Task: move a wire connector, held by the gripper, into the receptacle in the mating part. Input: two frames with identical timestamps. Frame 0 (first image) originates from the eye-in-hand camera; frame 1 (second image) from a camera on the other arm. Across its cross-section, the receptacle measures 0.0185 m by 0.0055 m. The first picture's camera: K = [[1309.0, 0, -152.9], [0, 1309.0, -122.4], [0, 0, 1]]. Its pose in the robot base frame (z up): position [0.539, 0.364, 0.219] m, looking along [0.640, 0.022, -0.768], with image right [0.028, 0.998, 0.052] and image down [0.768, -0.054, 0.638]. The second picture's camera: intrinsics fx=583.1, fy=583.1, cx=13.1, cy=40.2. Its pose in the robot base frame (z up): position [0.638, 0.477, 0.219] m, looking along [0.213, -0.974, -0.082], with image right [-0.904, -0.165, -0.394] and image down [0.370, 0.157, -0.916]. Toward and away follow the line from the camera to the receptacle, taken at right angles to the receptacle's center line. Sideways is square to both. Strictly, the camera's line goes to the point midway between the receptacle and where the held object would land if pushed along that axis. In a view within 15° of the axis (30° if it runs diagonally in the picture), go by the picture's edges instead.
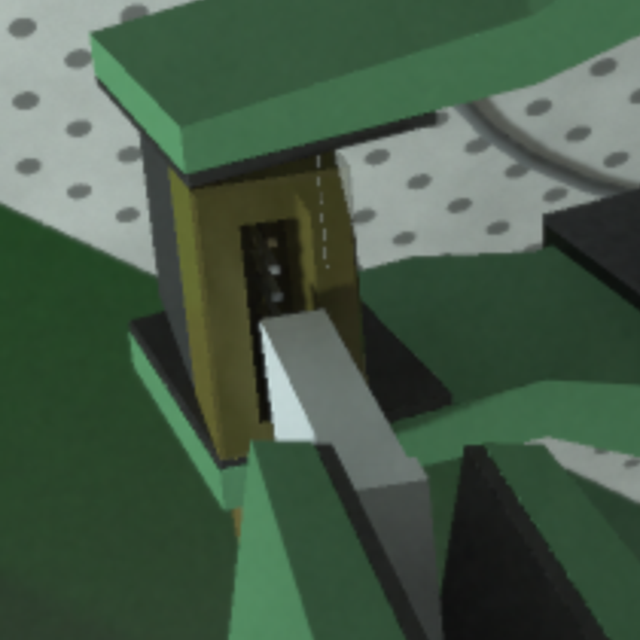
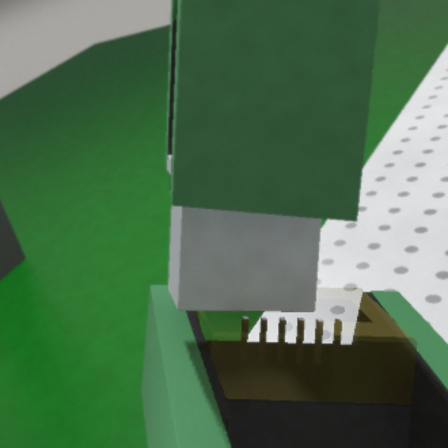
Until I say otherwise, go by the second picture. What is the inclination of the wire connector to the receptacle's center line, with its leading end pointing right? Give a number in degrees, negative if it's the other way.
0
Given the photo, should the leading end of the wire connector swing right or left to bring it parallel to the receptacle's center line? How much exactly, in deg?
0°
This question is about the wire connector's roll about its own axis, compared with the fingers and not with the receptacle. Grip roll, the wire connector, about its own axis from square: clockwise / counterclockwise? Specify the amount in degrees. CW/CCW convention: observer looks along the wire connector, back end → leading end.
counterclockwise, 12°
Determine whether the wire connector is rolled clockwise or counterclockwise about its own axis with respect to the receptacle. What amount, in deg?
counterclockwise, 1°
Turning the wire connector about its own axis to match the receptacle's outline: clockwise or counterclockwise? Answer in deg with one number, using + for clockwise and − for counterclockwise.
1
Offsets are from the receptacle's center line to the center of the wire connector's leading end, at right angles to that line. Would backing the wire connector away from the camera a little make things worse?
No
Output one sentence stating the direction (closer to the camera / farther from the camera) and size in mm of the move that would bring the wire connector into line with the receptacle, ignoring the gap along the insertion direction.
Move it 3.4 mm farther from the camera.
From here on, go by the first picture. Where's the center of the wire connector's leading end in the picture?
[302, 407]
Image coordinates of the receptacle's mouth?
[284, 321]
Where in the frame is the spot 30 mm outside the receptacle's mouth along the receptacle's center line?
[444, 637]
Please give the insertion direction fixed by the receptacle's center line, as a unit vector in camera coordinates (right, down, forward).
[0.01, -0.28, 0.96]
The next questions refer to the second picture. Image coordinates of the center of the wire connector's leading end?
[239, 302]
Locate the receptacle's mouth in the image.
[292, 308]
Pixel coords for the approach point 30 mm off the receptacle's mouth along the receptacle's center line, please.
[306, 92]
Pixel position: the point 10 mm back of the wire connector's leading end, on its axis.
[243, 231]
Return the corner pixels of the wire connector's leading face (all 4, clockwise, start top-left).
[168, 291], [297, 293], [315, 313], [177, 311]
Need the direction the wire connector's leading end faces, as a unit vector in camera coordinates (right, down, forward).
[-0.01, 0.99, 0.11]
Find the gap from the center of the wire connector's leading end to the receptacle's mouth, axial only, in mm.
1.0 mm
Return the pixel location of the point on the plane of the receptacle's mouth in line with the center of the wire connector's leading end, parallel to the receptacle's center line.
[238, 309]
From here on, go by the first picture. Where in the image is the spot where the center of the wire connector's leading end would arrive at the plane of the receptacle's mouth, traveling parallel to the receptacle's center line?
[298, 398]
